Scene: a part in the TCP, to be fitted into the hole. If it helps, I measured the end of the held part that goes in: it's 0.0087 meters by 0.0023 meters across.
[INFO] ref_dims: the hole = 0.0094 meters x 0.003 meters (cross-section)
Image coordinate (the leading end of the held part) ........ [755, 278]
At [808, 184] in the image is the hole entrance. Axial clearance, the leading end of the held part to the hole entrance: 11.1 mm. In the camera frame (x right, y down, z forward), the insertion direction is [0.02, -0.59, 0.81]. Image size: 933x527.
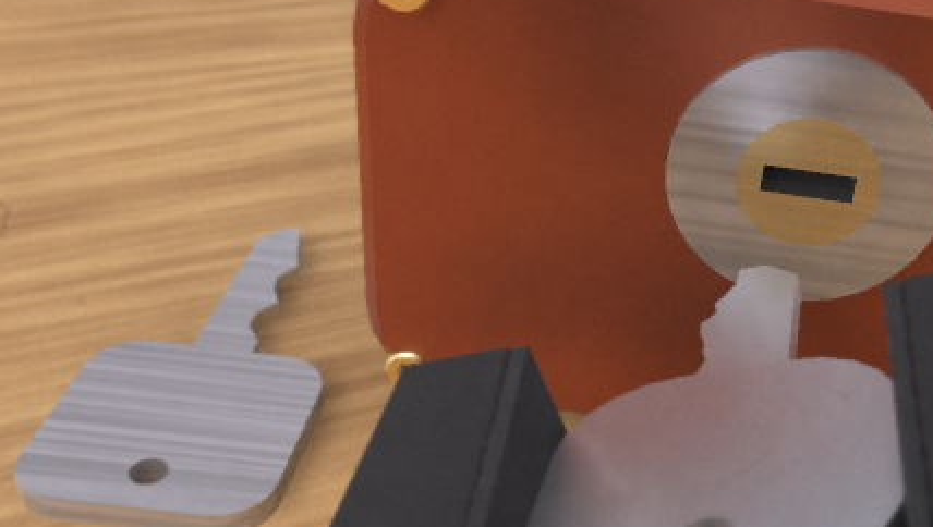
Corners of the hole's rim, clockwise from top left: [764, 164], [857, 177], [851, 203], [759, 190]
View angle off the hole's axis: 30°
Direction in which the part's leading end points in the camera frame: [0.06, -0.48, 0.88]
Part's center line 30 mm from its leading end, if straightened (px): [744, 499]
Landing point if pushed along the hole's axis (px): [758, 217]

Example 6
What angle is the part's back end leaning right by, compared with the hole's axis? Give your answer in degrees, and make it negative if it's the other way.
-2

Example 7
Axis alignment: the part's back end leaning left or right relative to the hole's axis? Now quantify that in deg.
Left, 2°

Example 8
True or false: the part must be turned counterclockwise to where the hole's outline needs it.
False

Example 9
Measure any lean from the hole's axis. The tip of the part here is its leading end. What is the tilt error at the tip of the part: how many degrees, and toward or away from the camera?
7° away from the camera

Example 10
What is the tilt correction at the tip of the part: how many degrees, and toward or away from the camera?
7° toward the camera

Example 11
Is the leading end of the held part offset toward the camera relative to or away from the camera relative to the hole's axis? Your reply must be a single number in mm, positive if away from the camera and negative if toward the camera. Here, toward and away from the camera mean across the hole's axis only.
4.0

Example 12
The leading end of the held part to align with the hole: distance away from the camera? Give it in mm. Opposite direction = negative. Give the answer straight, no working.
-4.0
